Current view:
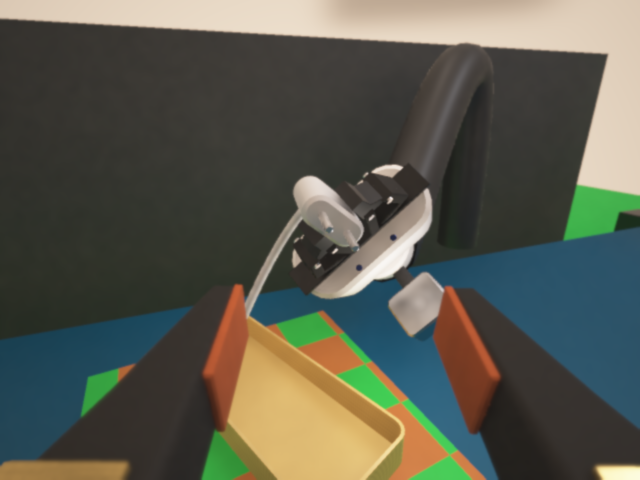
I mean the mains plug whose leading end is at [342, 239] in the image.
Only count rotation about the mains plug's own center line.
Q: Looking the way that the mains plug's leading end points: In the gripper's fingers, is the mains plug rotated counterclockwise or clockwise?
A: clockwise

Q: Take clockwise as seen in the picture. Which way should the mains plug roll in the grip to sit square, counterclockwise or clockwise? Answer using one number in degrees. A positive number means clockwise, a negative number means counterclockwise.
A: 7

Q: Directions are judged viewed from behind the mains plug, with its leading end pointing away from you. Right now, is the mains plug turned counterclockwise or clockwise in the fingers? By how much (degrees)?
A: clockwise, 7°
